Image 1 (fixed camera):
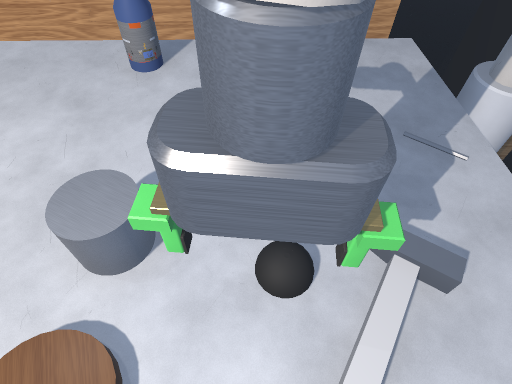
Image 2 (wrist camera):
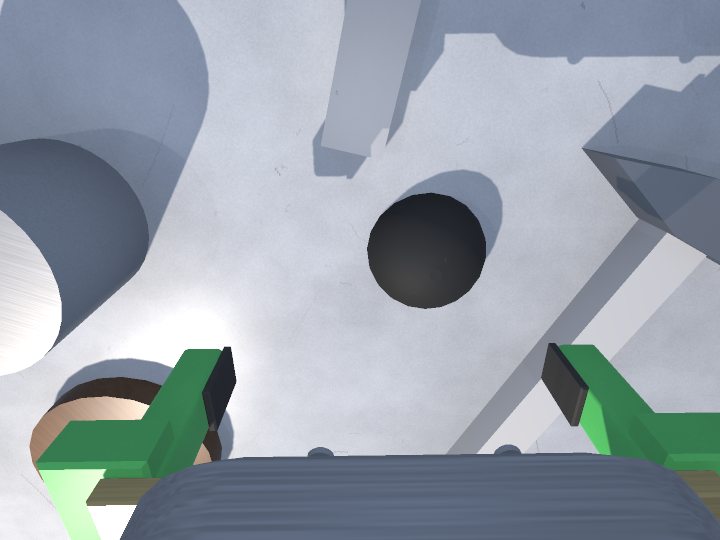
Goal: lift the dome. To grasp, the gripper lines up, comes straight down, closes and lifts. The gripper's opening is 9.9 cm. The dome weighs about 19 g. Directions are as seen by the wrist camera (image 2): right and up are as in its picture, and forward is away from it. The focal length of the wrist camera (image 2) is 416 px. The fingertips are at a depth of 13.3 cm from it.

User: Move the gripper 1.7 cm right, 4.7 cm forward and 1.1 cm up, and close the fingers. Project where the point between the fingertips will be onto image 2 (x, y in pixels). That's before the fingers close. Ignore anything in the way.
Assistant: (420, 312)

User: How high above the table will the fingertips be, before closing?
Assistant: 1.0 cm

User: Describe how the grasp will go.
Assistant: A finger catches its edge, and pushes it aside.

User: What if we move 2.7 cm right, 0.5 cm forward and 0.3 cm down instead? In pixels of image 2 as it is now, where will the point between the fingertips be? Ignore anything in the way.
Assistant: (470, 367)

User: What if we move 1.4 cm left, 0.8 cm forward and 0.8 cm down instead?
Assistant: (345, 380)

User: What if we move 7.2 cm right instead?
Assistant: (615, 361)
